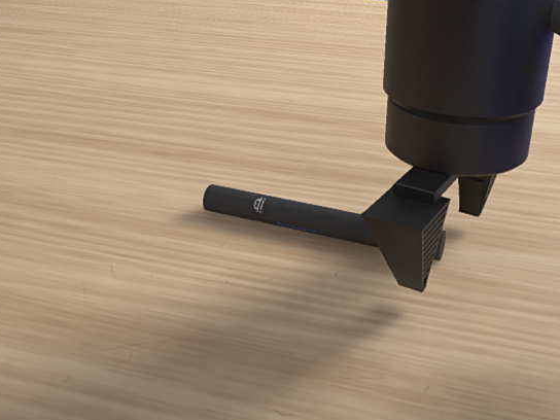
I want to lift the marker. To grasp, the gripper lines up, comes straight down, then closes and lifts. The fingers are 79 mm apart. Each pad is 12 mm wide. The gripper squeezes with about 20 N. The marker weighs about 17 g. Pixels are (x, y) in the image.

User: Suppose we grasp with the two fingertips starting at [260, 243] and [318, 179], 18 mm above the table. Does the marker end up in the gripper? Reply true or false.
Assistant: false
